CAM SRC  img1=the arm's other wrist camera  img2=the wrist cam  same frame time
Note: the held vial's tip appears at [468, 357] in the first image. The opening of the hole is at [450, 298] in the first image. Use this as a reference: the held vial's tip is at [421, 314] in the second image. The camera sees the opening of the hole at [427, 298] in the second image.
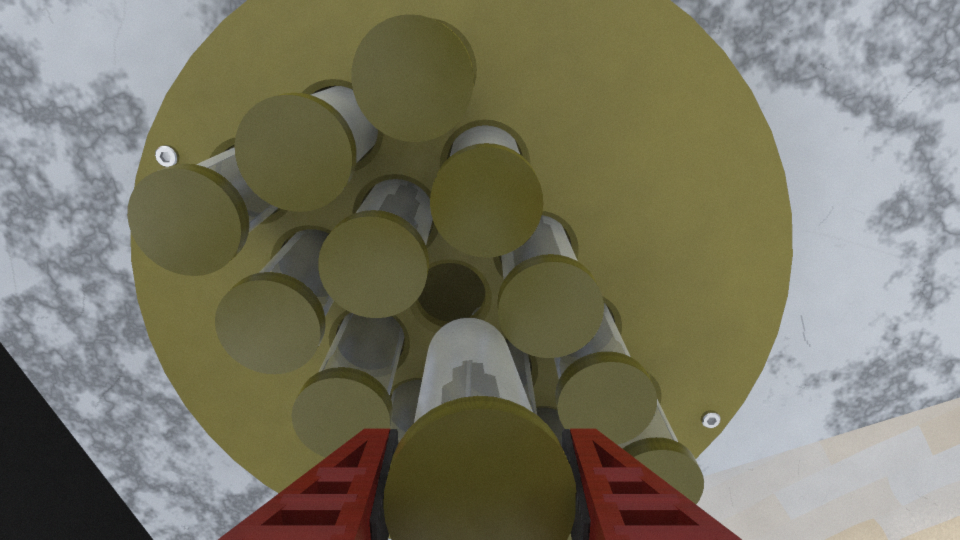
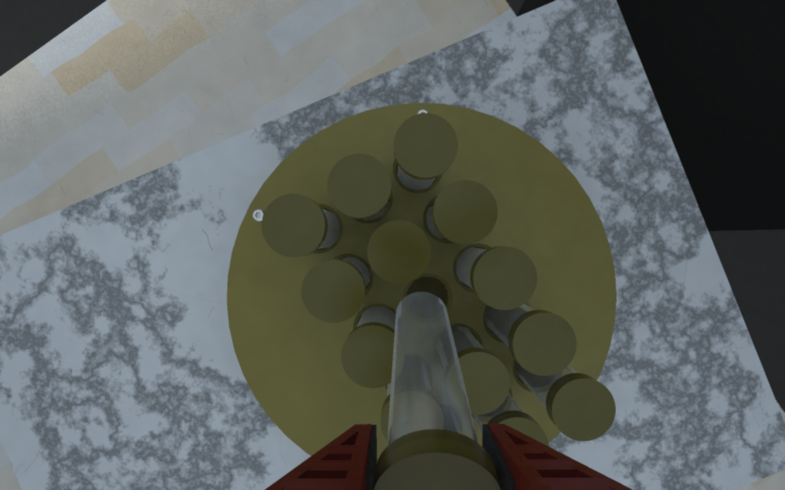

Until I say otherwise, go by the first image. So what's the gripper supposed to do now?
Tilt the held vial's tail end 15 deg further from the camera, pivoting on its leading end. Shift the held vial 6.8 mm to the left. Then guide it straight in.
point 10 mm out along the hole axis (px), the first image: [448, 311]
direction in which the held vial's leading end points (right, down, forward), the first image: [-0.04, -0.10, 0.99]
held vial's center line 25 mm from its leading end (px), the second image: [424, 346]
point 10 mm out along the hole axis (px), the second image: [429, 301]
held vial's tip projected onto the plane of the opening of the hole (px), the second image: [415, 298]
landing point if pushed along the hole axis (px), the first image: [470, 299]
